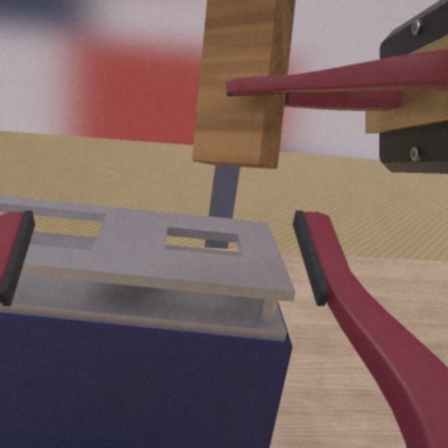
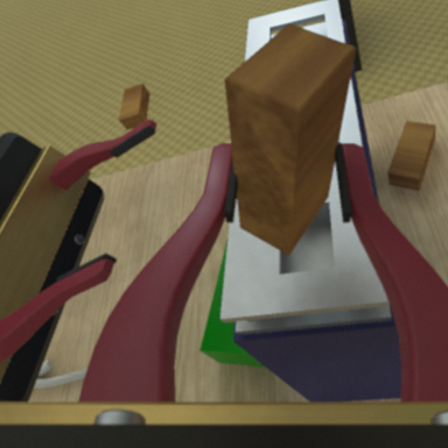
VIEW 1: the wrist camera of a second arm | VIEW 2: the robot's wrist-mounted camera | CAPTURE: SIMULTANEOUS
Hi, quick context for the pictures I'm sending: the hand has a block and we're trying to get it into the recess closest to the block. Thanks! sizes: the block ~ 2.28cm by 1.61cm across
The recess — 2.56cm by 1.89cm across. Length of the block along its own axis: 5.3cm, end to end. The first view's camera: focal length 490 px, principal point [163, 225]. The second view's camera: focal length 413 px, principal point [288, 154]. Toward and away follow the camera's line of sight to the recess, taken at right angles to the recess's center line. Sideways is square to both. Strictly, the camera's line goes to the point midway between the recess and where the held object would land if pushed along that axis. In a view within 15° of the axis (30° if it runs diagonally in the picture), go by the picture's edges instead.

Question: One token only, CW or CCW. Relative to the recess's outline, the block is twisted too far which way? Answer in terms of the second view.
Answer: CW

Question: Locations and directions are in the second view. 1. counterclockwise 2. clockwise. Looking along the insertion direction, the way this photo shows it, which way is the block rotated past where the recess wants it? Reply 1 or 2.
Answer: 2

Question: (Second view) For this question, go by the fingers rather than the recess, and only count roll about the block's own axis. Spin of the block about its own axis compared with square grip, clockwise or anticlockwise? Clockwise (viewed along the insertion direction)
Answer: Clockwise

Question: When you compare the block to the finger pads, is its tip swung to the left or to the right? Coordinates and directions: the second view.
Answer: Left

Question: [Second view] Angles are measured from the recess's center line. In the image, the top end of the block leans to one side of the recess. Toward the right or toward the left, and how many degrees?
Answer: Toward the right, 16°

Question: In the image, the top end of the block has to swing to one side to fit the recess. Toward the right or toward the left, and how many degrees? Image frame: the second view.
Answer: Toward the left, 16°

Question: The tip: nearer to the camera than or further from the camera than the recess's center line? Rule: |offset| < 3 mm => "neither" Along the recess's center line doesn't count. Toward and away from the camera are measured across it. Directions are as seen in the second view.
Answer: Nearer

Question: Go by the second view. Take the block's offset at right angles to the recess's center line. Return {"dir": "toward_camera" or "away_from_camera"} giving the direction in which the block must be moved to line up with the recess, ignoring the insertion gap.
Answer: {"dir": "away_from_camera"}
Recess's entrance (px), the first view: [203, 241]
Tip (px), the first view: [234, 165]
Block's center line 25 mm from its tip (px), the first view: [242, 86]
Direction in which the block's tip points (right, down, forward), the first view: [-0.09, 0.99, 0.09]
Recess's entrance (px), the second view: [305, 236]
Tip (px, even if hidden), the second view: [285, 212]
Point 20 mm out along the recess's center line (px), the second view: [290, 206]
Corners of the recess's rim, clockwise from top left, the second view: [279, 209], [329, 201], [334, 267], [279, 274]
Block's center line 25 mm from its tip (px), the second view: [288, 156]
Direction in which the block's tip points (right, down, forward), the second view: [-0.03, 0.65, 0.76]
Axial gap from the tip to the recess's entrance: 27.3 mm
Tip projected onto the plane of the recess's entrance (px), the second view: [307, 254]
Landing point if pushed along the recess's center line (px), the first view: [223, 242]

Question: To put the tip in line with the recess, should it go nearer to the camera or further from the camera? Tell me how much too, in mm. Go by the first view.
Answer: Nearer, 1.1 mm
